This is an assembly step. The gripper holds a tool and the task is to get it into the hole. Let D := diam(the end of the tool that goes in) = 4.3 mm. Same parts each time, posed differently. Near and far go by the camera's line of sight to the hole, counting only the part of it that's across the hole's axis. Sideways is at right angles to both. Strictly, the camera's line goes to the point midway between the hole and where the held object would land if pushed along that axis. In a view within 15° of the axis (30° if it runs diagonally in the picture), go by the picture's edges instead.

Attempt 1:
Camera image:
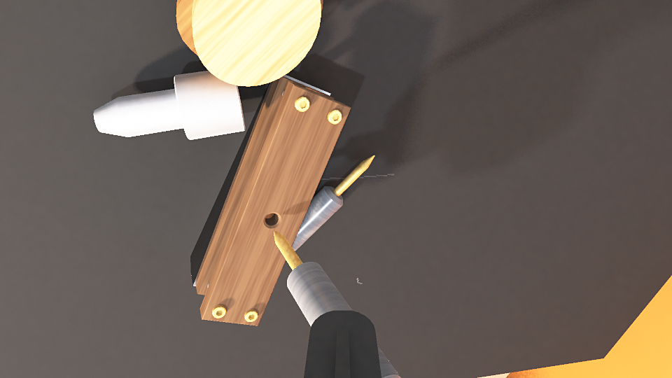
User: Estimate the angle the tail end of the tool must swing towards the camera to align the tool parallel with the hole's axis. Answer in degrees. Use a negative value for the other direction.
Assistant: 10
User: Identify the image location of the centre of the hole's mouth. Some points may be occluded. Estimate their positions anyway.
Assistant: (272, 220)
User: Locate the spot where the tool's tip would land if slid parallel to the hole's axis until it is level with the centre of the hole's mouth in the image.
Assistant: (268, 221)

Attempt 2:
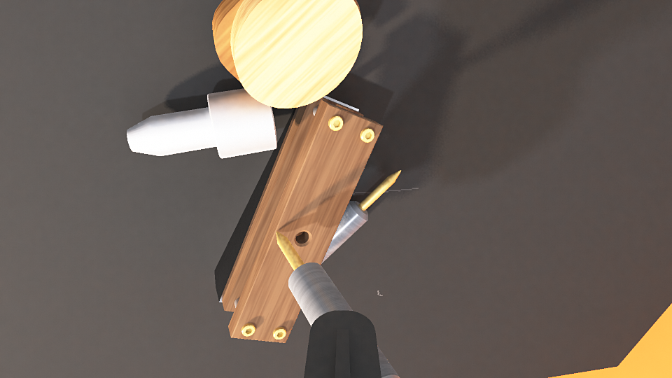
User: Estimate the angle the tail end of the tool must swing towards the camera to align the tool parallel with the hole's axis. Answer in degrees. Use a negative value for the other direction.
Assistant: 9
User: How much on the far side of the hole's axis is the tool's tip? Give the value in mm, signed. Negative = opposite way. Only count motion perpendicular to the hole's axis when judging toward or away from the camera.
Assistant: -9
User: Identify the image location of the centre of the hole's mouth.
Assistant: (303, 238)
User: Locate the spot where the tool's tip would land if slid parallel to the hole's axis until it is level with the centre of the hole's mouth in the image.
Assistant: (276, 231)

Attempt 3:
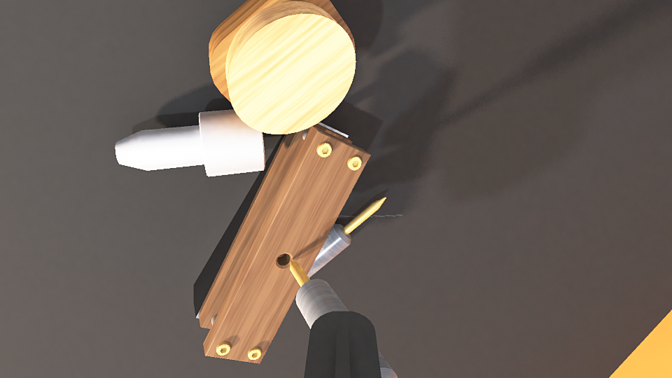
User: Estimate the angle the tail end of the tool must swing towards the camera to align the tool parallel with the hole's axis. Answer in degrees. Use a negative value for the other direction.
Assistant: -5
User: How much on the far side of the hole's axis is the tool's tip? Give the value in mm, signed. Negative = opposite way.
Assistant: 1
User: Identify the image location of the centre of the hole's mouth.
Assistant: (284, 260)
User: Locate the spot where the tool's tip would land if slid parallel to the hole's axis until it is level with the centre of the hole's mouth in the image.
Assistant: (290, 260)

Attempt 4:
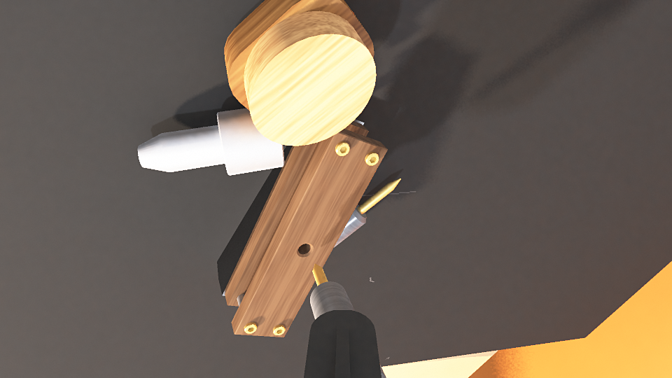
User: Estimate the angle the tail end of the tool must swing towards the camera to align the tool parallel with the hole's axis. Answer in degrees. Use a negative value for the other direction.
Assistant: -19
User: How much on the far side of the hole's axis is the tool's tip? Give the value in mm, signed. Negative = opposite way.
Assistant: 2
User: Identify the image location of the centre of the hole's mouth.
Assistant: (305, 250)
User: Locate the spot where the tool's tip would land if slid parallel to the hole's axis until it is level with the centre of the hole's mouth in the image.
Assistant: (309, 252)

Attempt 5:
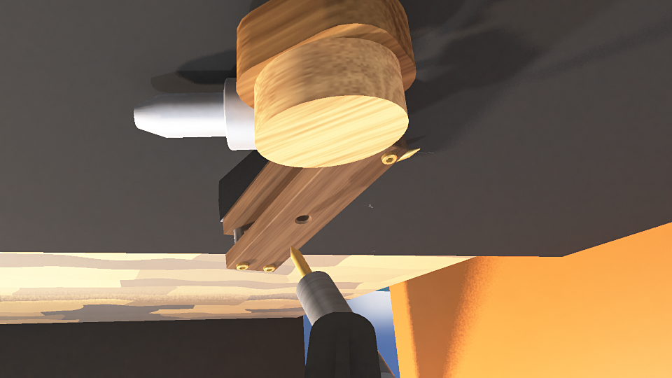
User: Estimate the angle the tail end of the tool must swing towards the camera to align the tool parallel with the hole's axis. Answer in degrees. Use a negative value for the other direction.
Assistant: -32
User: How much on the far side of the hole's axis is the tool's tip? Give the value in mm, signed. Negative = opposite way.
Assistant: -1
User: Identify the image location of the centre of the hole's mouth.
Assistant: (303, 219)
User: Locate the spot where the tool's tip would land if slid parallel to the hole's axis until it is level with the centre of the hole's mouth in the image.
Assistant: (286, 221)

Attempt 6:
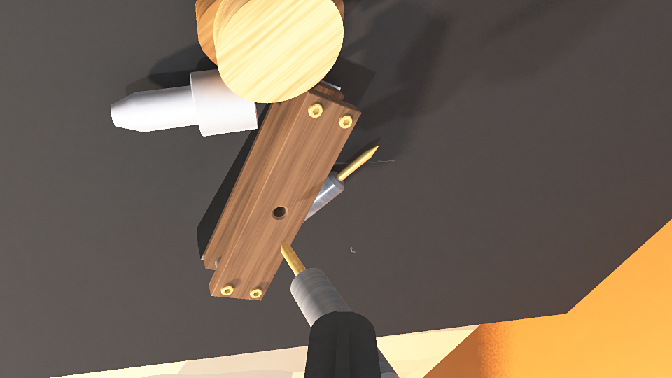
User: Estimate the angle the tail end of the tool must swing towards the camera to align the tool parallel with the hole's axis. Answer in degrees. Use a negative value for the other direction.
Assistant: -6
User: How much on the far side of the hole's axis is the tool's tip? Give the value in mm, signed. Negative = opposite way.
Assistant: -1
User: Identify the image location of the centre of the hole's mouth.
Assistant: (280, 212)
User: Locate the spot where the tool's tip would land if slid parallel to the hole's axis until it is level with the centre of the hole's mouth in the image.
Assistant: (269, 215)

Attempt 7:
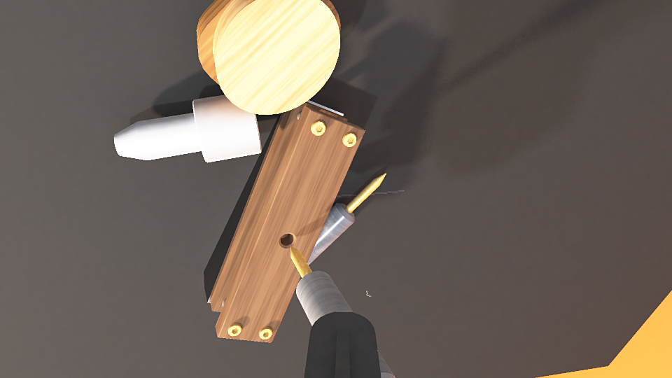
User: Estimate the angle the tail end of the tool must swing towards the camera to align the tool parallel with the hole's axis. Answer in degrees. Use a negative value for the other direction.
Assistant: 0
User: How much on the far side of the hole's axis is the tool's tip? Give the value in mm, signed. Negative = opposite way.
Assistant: 0
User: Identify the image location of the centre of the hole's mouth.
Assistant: (287, 240)
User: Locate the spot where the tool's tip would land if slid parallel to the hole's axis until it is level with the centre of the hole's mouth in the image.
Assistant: (287, 240)
